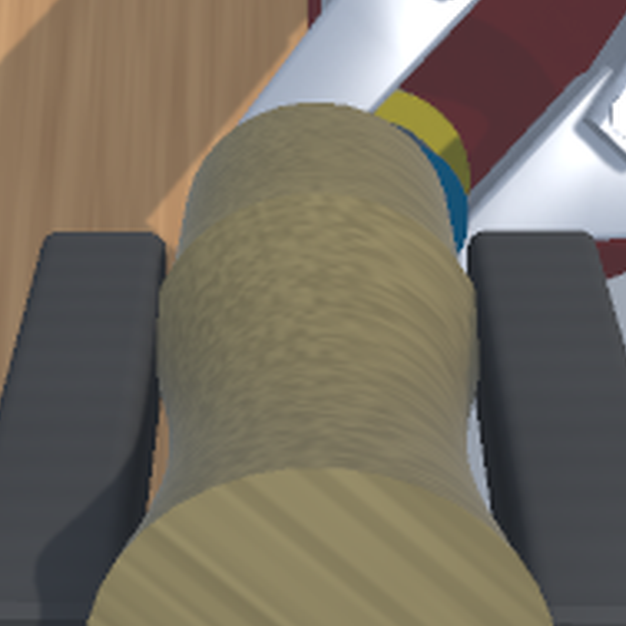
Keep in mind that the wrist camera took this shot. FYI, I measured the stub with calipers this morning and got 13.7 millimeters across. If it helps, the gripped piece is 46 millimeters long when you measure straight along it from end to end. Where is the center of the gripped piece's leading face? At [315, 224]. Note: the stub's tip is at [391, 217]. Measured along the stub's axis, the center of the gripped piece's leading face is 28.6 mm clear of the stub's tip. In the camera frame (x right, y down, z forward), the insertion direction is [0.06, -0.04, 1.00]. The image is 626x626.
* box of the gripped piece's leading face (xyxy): [185, 101, 446, 340]
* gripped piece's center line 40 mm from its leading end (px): [318, 582]
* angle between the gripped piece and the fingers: 9°
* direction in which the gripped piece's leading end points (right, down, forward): [0.04, -0.34, 0.94]
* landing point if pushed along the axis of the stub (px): [319, 189]
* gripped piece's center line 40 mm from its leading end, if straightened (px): [306, 323]
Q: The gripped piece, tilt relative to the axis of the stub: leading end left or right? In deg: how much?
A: left, 1°
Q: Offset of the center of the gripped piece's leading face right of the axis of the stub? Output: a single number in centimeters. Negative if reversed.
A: -0.65
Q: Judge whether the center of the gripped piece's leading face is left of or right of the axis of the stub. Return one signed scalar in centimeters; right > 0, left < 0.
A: -0.65
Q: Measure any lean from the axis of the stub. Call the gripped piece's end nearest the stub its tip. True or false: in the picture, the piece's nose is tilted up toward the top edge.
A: True
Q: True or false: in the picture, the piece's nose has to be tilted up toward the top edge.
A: False
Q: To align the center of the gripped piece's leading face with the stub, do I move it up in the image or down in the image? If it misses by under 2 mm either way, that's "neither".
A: down
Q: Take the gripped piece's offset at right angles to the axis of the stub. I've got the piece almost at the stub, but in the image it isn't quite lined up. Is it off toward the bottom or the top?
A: top
